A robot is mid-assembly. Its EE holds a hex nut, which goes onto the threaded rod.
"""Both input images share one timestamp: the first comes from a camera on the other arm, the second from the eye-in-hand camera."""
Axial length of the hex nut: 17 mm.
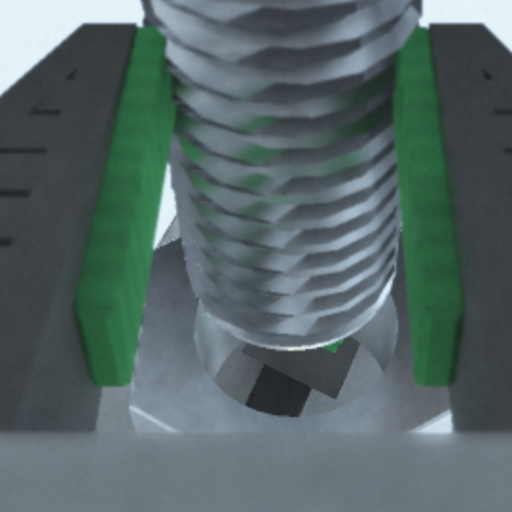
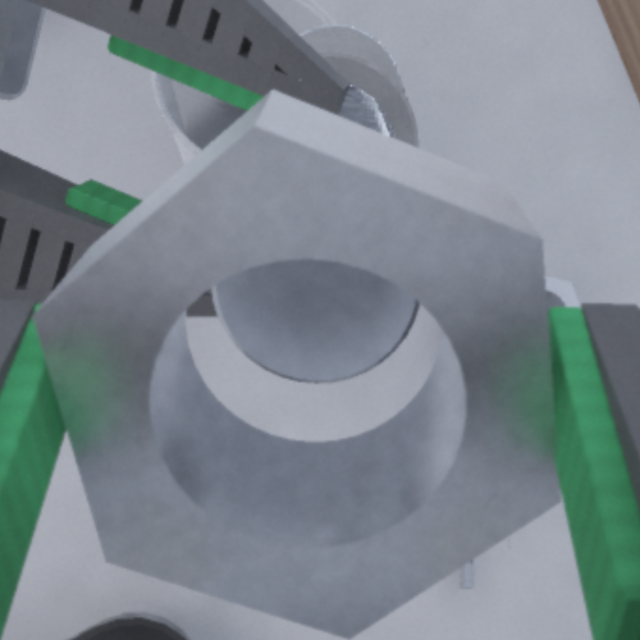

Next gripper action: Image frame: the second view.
It's lined up and straight, so slide it straight on.
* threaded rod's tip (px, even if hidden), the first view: [292, 263]
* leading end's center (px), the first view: [296, 322]
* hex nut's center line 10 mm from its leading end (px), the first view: [298, 371]
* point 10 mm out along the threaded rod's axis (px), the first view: [294, 320]
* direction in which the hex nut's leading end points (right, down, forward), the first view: [0.00, -0.66, -0.76]
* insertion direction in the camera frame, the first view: [0.00, -0.66, -0.75]
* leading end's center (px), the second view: [314, 326]
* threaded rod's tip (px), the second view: [316, 287]
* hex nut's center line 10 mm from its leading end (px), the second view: [310, 372]
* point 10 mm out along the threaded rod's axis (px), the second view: [313, 325]
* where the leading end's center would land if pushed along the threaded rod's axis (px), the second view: [317, 286]
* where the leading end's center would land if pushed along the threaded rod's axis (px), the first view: [294, 263]
